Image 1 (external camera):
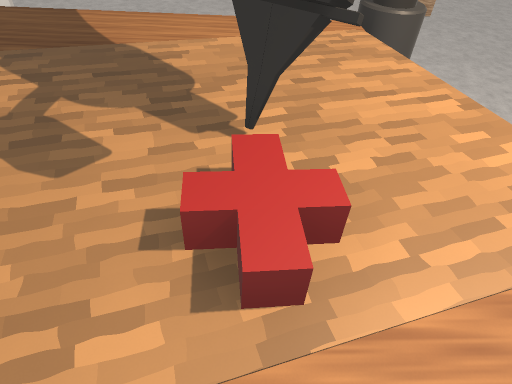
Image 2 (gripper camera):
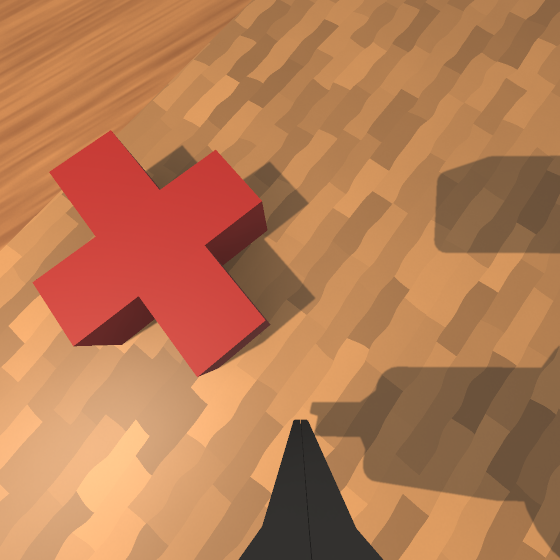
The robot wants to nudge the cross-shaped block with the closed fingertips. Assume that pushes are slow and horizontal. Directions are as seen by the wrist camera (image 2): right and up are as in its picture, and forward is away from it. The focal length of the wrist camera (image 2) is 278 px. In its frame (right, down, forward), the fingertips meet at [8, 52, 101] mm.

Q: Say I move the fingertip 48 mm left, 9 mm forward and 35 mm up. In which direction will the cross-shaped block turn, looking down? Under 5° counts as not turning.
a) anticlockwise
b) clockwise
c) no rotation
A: b

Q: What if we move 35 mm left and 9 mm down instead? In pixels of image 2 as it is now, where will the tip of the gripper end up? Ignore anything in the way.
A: [203, 446]
